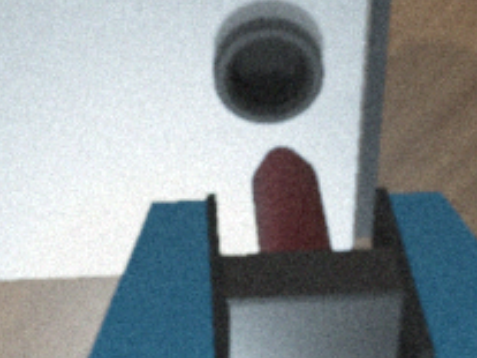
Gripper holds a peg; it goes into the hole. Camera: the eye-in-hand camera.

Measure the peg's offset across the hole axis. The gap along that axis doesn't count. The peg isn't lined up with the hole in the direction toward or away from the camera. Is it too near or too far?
Too far
